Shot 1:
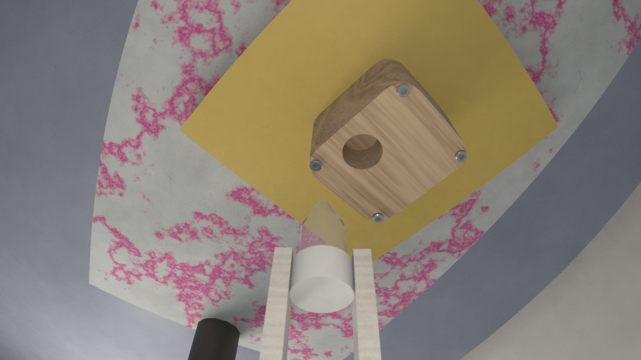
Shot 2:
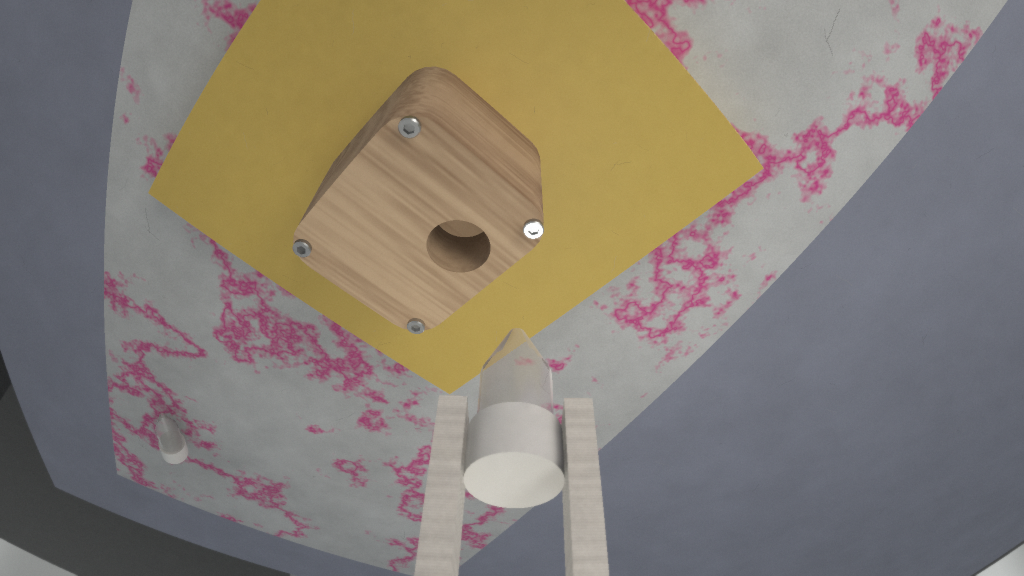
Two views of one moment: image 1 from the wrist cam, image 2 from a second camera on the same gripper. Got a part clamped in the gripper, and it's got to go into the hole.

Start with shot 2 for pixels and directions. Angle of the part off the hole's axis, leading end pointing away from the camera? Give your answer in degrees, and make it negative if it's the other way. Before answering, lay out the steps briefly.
Leading end at [516, 334]
30 mm back along its center line: [515, 427]
If it were straight, that would be at [515, 432]
The difference has a component of 4.3 px toward the camera
At about 2.8 px/mm, that's 4.3 / 2.8 = 1.5 mm
Its rear end leans asin(1.5 / 30) = 3° that way, so its leading end points away from the camera
Answer: 3
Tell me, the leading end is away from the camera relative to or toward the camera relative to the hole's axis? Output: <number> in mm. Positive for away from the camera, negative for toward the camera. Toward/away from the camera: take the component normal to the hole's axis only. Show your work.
Shot 2: leading end at [516, 334], hole at [458, 247]
Shot 1: leading end at [323, 203], hole at [362, 152]
Let g be the gap along the axis, d the offset away from shot 2's camera, and s the offset to the right in shot 2
s ≈ 17.8 mm
In shot 2 it looks 19.2 mm out along the axis: 0.59 g + 0.8 d - 0.07 s = 19.2
In shot 1 it looks 17.6 mm out along the axis: 0.5 g - 0.83 d - 0.24 s = 17.6
Solving: g = 38.7 mm, d = -3.0 mm
Answer: -3.0
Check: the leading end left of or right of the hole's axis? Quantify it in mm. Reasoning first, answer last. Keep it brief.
Leading end at [516, 334], hole at [458, 247]
Gap along the axis ≈ 38.7 mm
Pushed straight in, it lands at [518, 243]
Its miss has a component of 59.2 px right
Scale that way ≈ 3.33 px/mm
Offset = 59.2 / 3.33 = 17.8 mm
Answer: right, 17.8 mm
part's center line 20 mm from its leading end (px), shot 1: [322, 240]
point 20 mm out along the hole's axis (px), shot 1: [366, 175]
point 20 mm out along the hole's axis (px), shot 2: [452, 289]
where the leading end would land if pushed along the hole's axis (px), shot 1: [325, 154]
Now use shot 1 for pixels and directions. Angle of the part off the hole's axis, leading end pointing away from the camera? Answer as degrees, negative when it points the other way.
-3
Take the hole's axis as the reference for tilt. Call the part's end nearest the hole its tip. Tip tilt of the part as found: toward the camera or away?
As found, the tip is tilted 3° toward the camera.
